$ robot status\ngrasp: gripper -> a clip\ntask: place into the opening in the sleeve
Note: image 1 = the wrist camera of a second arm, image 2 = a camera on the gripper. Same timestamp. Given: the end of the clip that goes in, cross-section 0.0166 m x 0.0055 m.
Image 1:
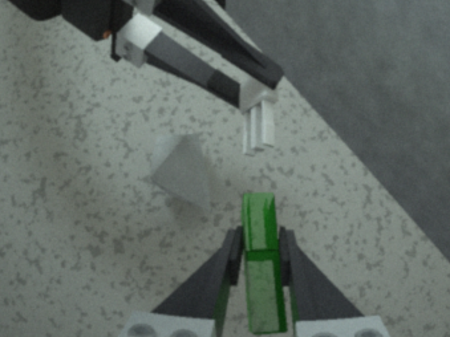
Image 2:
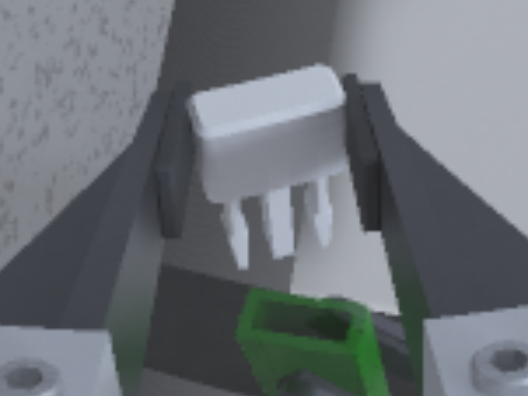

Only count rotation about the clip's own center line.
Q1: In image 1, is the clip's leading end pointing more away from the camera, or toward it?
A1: toward
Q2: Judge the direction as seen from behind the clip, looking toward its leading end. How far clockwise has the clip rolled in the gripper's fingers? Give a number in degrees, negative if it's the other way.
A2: -15
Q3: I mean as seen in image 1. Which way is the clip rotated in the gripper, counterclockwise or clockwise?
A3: clockwise
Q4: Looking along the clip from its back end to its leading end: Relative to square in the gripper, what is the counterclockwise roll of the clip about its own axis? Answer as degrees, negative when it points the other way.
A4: 15
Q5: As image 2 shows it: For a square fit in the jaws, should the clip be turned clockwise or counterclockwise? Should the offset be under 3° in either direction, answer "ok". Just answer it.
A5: clockwise
